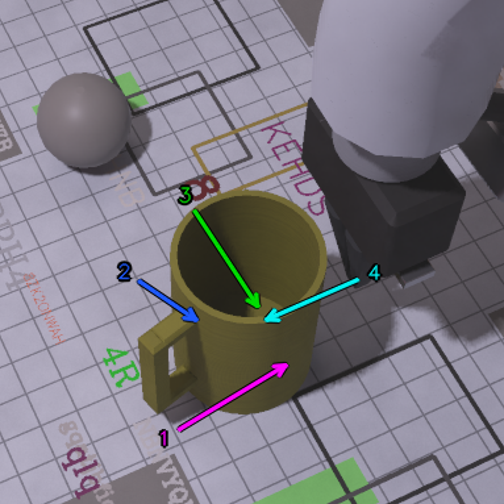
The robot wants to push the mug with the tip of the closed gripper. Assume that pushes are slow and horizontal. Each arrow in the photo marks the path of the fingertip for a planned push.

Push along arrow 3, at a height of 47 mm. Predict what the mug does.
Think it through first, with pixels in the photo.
The push goes from (194, 211) to (257, 306).
In the photo, it goes mostly down.
The center of mass is at (236, 319).
The push's line passes right of the center of mass.
Pushing down, right of the center of mass, turns it clockwise.
Answer: It slides, and turns clockwise by about 15° (seen from above).
